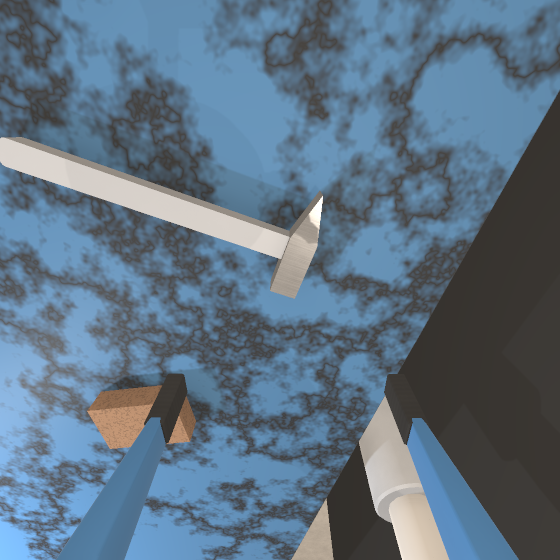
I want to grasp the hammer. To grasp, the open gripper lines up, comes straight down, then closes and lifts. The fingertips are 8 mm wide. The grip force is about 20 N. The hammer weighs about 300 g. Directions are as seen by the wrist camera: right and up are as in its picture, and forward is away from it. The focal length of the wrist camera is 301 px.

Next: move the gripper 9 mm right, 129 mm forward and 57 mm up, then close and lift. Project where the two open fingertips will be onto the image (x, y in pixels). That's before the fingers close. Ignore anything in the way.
[245, 261] and [342, 261]

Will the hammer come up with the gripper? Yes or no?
Yes

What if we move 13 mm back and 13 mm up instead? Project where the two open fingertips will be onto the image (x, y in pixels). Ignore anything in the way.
[174, 360] and [398, 360]

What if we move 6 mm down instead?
[186, 396] and [385, 397]

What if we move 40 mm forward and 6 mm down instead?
[209, 369] and [359, 369]

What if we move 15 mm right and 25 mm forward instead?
[233, 365] and [398, 365]
